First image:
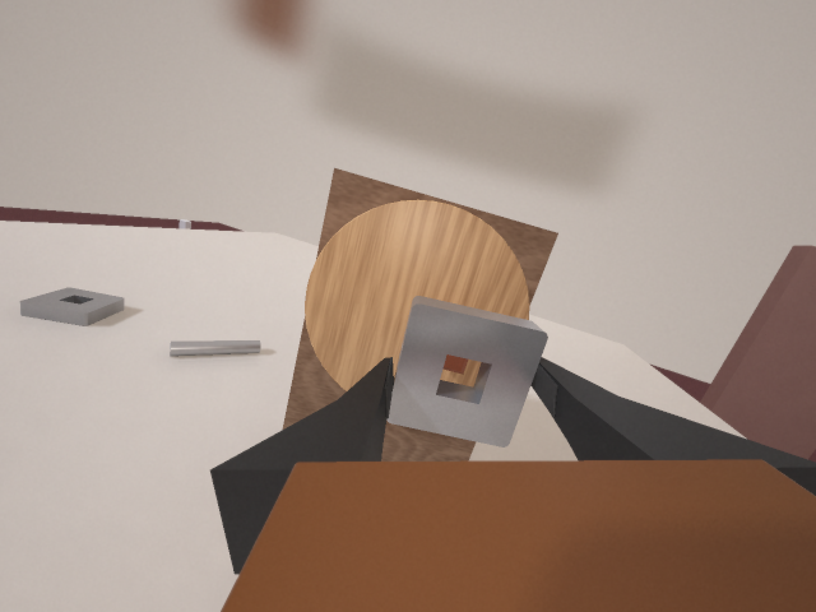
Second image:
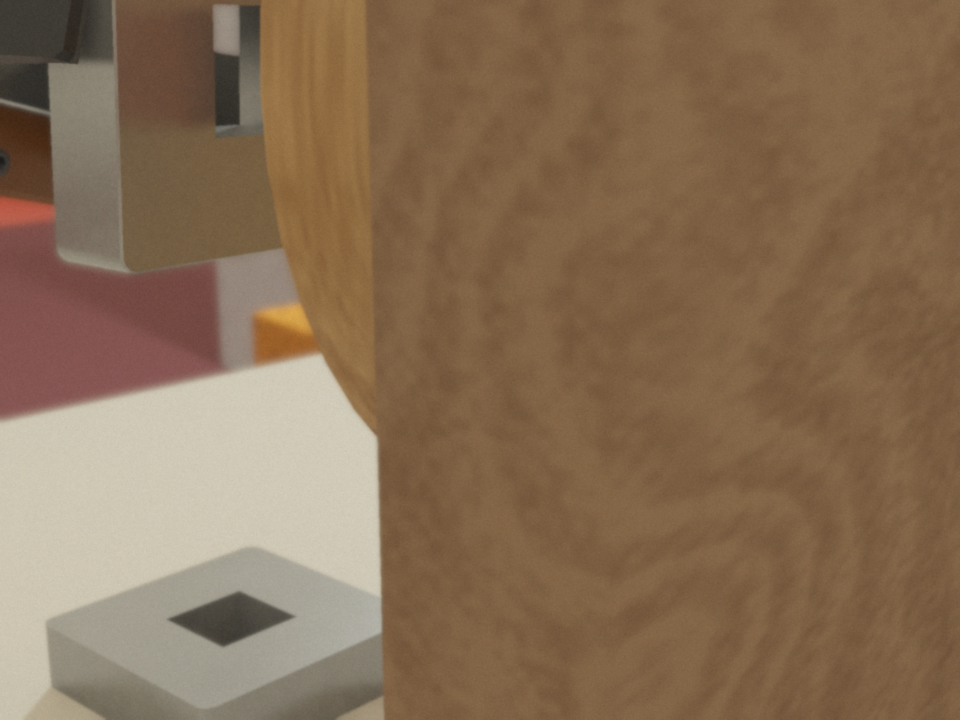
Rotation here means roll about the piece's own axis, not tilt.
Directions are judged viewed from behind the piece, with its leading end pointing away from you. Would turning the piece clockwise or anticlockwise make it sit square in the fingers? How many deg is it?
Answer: Anticlockwise, 15 degrees
